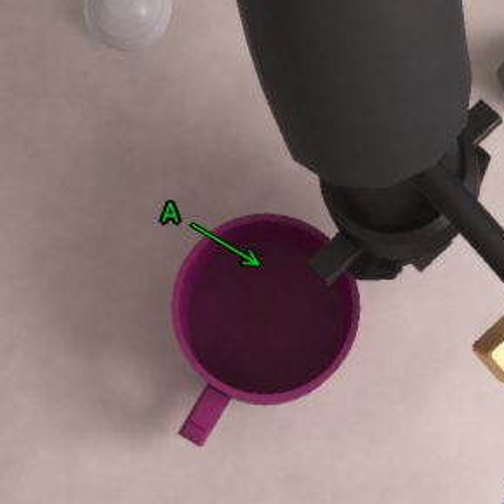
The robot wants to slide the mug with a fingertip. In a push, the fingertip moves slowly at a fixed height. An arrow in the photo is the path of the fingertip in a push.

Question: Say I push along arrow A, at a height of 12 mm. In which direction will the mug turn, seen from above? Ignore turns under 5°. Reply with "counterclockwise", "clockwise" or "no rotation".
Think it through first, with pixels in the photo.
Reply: The push goes from (192, 224) to (258, 264).
In the photo, it goes mostly right.
The center of mass is at (259, 325).
The push's line passes above the center of mass.
Pushing right, above the center of mass, turns it clockwise.
Answer: clockwise
